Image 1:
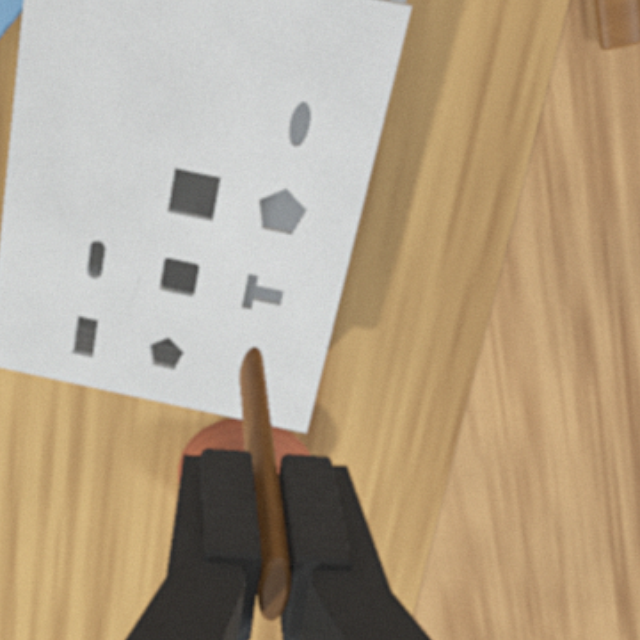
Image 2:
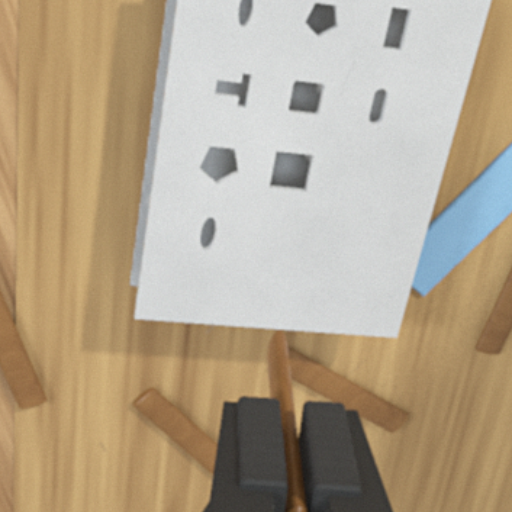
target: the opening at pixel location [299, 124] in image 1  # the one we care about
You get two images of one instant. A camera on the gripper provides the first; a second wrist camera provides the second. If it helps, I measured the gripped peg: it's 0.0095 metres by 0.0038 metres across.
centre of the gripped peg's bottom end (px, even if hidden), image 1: (251, 371)
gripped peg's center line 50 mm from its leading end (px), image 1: (272, 573)
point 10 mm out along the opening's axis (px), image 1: (297, 137)
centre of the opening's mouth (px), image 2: (208, 233)
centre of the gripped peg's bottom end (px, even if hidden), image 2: (277, 350)
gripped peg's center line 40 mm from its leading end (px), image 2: (289, 477)
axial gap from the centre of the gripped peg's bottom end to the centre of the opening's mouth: 88 mm
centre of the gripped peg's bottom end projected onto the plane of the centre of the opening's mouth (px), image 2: (215, 184)
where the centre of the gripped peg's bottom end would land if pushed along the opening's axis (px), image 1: (288, 188)
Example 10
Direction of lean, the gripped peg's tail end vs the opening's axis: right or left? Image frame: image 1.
right
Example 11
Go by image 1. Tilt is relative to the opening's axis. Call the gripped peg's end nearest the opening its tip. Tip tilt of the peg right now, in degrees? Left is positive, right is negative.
+8°
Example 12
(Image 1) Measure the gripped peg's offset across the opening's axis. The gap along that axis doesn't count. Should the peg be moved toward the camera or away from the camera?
toward the camera
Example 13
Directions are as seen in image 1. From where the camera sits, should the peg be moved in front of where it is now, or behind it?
in front
